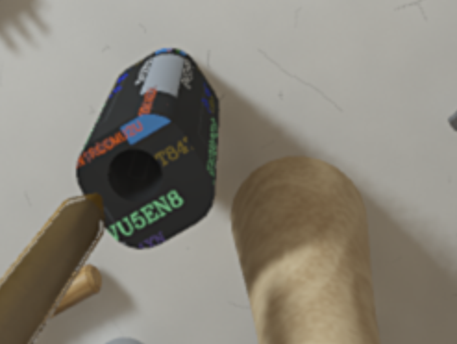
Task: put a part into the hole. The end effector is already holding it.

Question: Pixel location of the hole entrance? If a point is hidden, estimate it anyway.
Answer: (135, 175)
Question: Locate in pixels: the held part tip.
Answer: (96, 199)
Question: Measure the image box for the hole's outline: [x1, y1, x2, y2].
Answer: [107, 148, 162, 201]
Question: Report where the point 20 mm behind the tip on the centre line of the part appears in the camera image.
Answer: (54, 257)
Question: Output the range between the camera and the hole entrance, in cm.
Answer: 15.6 cm
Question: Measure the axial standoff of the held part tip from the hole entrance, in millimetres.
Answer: 13
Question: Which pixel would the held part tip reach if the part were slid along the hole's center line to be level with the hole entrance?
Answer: (108, 168)
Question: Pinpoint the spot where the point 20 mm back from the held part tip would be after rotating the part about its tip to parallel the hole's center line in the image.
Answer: (72, 263)
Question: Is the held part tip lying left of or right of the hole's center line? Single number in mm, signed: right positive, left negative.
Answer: -6
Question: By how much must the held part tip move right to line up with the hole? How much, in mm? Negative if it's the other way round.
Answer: 6
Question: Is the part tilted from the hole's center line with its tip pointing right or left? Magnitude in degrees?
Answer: 9 degrees right
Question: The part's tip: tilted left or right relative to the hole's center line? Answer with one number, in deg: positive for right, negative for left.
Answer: 9
